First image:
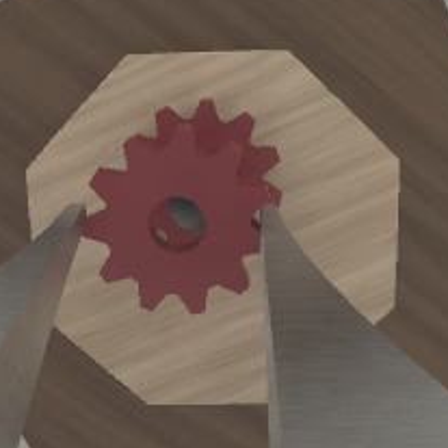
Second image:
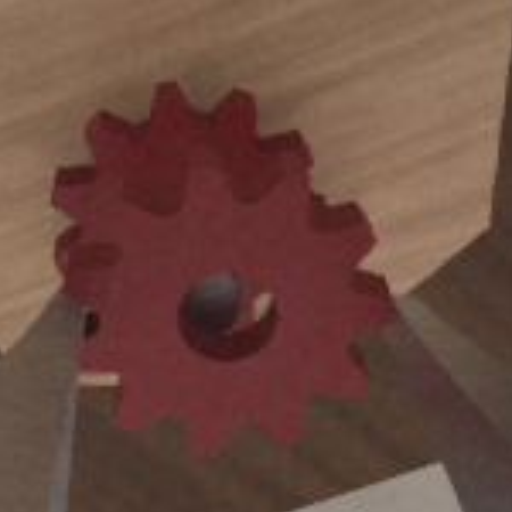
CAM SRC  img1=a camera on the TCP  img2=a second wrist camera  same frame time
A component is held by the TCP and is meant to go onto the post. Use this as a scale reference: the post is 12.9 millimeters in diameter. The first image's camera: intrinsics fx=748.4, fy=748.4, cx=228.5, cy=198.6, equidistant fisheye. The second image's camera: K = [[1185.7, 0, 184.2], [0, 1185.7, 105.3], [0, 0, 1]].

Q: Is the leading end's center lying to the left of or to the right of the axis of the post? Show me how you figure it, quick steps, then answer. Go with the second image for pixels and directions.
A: Leading end at (223, 290), post at (195, 303)
Gap along the axis ≈ 1.3 mm
Pushed straight on, it lands at (223, 286)
Its miss has a component of 29.8 px to the right
Scale that way ≈ 7.24 px/mm
Offset = 29.8 / 7.24 = 4.1 mm
So: Right
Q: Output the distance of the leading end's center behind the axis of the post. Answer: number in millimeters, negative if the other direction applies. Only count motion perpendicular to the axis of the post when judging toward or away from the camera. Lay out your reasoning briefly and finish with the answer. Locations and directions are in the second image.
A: The second image: leading end at (223, 290), post at (195, 303)
The first image: leading end at (179, 217), post at (195, 204)
Let g be the gap along the axis, d the offset away from the second image's camera, and s the offset to the right in the second image
s ≈ 4.1 mm
In the second image it looks -1.3 mm out along the axis: 0.51 g + 0.86 d - 0.02 s = -1.3
In the first image it looks 3.8 mm out along the axis: 0.25 g - 0.91 d + 0.34 s = 3.8
Solving: g = 1.4 mm, d = -2.3 mm
So: -2.3
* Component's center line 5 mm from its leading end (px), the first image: (177, 222)
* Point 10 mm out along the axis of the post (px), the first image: (193, 215)
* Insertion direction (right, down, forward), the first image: [0.01, -0.23, 0.97]
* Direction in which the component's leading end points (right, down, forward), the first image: [0.01, -0.23, 0.97]
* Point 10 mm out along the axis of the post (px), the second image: (198, 342)
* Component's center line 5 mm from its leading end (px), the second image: (226, 310)
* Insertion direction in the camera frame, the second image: [-0.03, -0.36, 0.93]
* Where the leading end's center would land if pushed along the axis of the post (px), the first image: (179, 215)
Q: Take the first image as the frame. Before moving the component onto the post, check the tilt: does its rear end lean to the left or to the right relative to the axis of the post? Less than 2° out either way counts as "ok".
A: ok
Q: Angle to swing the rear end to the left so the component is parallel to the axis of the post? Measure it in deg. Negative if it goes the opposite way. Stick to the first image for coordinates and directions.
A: 0
